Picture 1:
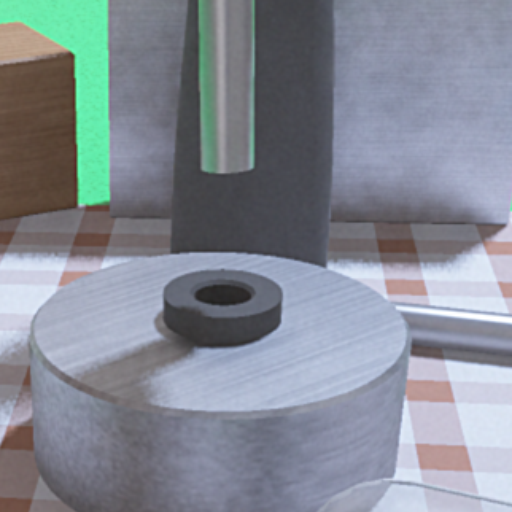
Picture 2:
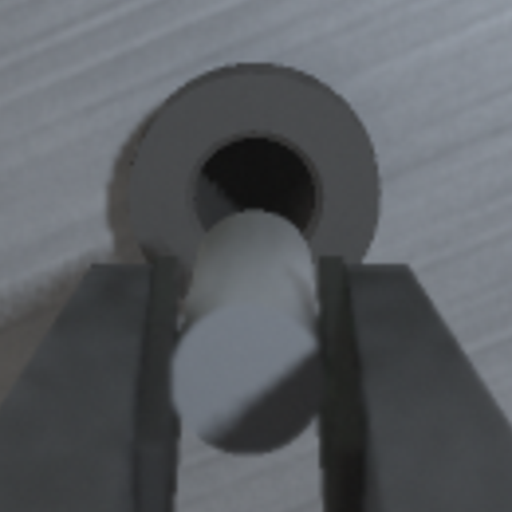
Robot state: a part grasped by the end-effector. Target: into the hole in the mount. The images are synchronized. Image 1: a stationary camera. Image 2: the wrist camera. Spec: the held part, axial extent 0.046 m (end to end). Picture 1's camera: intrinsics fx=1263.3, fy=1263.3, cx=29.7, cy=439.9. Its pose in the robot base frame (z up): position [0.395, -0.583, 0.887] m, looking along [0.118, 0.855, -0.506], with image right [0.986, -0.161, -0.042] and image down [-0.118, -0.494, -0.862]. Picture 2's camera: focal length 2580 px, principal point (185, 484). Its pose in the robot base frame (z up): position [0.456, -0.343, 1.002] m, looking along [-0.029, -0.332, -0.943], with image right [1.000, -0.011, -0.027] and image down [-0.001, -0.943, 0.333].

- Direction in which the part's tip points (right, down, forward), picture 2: [0.03, -0.21, 0.98]
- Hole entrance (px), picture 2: (254, 199)
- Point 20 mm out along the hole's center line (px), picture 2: (254, 261)
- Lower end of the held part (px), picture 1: (227, 167)
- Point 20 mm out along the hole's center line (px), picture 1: (226, 179)
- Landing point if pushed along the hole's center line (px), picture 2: (254, 199)
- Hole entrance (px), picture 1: (222, 292)

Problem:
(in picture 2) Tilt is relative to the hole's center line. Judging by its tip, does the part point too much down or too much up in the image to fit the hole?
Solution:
down

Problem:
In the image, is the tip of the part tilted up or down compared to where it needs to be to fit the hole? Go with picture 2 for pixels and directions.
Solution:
down
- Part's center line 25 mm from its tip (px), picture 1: (226, 5)
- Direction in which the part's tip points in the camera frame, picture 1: [0.07, 0.92, 0.40]
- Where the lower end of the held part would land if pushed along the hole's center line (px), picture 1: (222, 292)
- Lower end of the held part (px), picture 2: (253, 269)
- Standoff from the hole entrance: 22.0 mm
